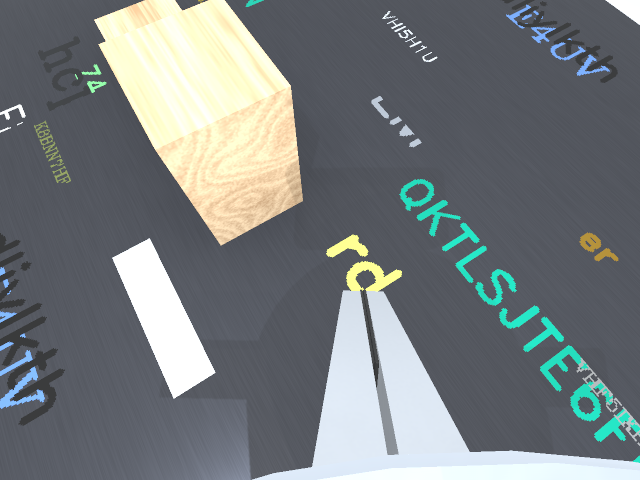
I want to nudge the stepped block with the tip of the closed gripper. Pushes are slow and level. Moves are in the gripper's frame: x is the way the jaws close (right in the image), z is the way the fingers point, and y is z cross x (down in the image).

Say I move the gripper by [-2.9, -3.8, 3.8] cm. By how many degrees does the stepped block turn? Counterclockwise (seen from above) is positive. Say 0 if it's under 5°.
7

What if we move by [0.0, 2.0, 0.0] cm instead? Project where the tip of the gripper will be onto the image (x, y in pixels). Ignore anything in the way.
[358, 364]

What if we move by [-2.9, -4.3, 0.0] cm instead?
[244, 142]
